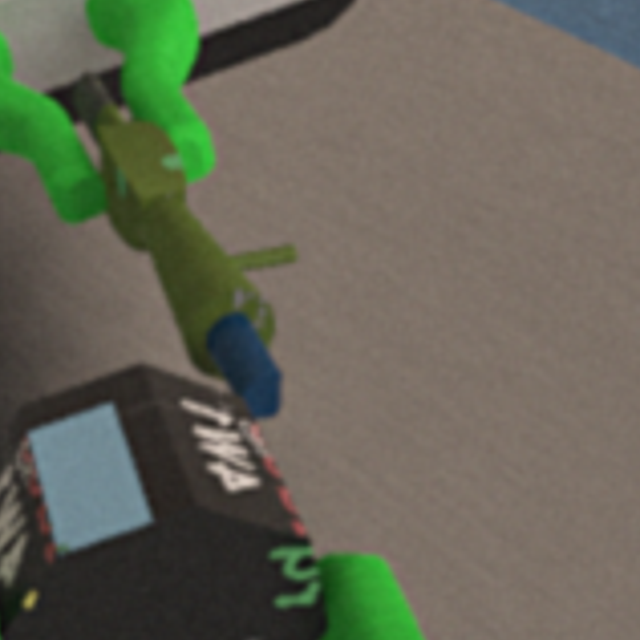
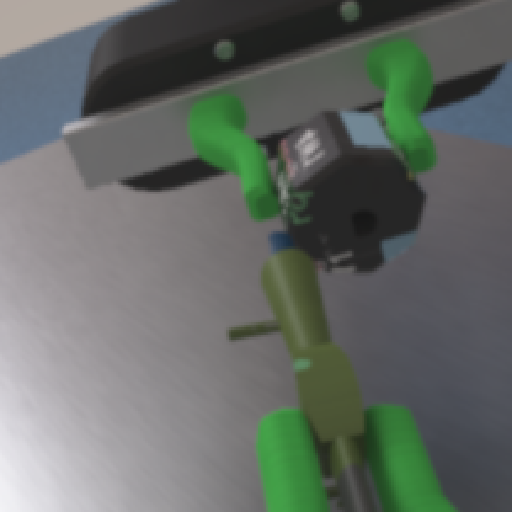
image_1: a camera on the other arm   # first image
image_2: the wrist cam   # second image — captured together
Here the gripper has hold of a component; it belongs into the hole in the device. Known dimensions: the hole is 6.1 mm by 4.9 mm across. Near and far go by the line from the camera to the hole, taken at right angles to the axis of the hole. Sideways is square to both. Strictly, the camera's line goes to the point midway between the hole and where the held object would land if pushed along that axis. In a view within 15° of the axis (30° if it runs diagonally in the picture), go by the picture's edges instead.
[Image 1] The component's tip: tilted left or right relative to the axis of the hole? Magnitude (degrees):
right, 2 deg

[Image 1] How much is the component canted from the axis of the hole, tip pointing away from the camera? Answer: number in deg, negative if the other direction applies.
2

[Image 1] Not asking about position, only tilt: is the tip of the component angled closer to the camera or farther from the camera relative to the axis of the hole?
farther
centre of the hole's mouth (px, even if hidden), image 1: [109, 491]
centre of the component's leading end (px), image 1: [266, 398]
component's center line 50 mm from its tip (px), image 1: [130, 165]
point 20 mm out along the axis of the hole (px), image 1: [71, 372]
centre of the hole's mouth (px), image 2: [362, 223]
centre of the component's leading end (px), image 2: [277, 243]
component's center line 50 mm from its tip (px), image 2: [336, 431]
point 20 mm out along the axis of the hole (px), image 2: [385, 284]
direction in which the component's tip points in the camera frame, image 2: [0.00, -0.45, 0.89]
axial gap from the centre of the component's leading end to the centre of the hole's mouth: 0.64 cm
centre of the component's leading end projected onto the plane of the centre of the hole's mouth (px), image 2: [273, 225]
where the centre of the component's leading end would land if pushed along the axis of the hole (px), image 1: [286, 437]
